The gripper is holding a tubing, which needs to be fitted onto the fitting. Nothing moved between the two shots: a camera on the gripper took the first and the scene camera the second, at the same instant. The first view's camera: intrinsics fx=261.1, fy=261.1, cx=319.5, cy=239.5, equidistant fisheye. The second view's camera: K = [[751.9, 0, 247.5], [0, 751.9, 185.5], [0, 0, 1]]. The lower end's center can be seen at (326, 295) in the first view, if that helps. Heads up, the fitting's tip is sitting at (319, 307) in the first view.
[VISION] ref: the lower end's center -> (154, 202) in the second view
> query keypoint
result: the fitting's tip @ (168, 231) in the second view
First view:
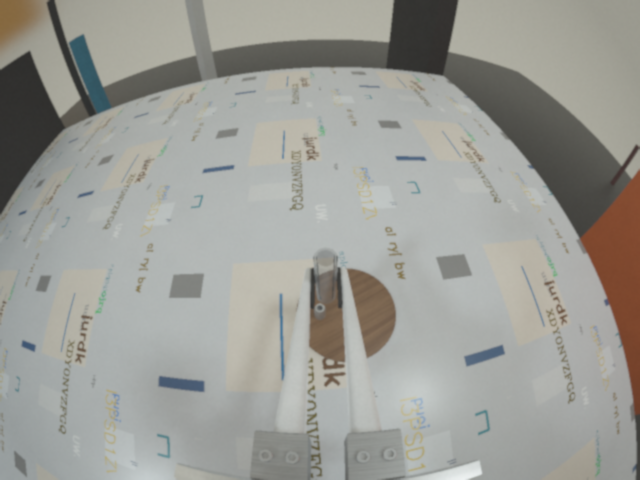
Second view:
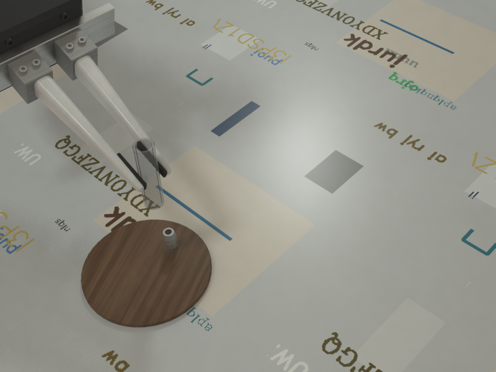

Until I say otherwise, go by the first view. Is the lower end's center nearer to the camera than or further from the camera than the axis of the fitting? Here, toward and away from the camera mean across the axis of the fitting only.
Nearer
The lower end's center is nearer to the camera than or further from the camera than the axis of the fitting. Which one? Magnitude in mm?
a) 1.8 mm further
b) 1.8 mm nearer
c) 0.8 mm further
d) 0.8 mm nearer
b
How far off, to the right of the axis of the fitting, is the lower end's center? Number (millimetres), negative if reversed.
3.9
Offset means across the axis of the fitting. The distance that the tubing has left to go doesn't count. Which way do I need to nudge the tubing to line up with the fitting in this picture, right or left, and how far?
Left, 3.9 mm
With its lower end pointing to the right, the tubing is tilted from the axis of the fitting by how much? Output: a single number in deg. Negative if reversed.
1
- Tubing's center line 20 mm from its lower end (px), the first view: (326, 280)
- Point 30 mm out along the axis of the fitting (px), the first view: (319, 289)
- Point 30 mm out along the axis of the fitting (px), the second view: (161, 196)
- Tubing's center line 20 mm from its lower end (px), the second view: (149, 176)
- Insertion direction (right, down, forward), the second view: [0.05, 0.68, 0.73]
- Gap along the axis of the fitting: 26.3 mm
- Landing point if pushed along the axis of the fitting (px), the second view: (160, 233)
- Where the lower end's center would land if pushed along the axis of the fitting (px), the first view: (325, 310)
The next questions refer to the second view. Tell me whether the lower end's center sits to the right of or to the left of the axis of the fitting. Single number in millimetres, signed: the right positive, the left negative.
-4.3
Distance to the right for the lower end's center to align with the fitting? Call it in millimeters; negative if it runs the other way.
4.3
